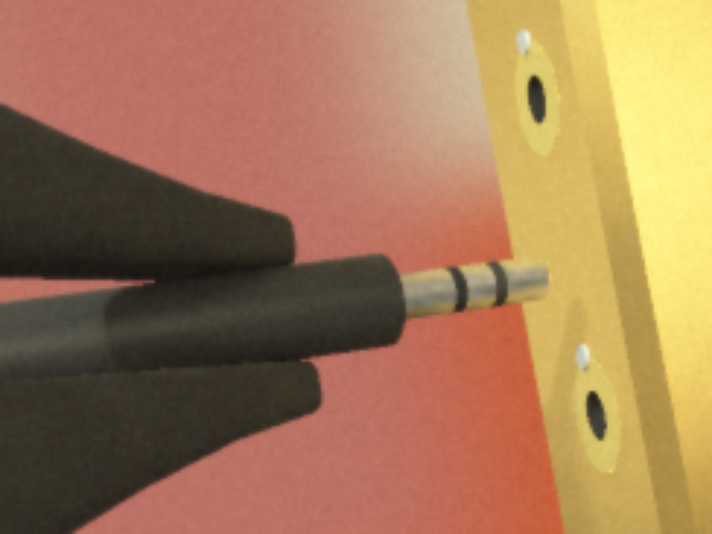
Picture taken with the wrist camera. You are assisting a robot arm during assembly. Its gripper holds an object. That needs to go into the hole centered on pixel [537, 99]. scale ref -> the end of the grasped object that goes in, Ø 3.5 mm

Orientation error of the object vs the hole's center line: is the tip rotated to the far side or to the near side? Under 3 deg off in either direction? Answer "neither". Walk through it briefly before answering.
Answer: If it were straight, the object would be seen about 70° from end-on
It's seen about 59° from end-on
Its tail end leans 70 - 59 = 11° to the near side, so its tip points to the far side
So: far side

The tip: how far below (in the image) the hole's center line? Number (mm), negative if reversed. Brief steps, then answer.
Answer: Tip at [543, 277], hole at [537, 99]
Gap along the axis ≈ 4.0 mm
Pushed straight in, it lands at [591, 269]
Its miss has a component of 176.4 px toward the bottom of the picture
Scale that way ≈ 12.43 px/mm
Offset = 176.4 / 12.43 = 14.2 mm
So: +14.2

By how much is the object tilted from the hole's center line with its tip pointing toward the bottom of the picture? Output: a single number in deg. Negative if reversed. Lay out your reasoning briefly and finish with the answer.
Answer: Tip at [543, 277]
30 mm back along its center line: [187, 327]
If it were straight, that would be at [170, 335]
The difference has a component of 8.9 px toward the top of the picture
At about 13.42 px/mm, that's 8.9 / 13.42 = 0.7 mm
Its tail end leans asin(0.7 / 30) = 1° that way, so its tip points toward the bottom of the picture
So: +1

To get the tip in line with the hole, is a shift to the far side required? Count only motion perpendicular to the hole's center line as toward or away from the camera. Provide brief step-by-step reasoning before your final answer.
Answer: Tip at [543, 277], hole at [537, 99]
Gap along the axis ≈ 4.0 mm
Pushed straight in, it lands at [591, 269]
Its miss has a component of 30.0 px to the near side
Scale that way ≈ 4.61 px/mm
Offset = 30.0 / 4.61 = 6.5 mm
So: yes

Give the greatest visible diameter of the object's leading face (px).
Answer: 31 px

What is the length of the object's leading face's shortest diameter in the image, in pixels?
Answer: 16 px

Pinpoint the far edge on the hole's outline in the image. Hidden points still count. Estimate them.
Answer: [528, 101]

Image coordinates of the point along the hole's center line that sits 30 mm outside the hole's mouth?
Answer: [180, 148]

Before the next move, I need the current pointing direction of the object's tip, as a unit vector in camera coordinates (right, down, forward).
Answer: [0.93, -0.13, 0.35]
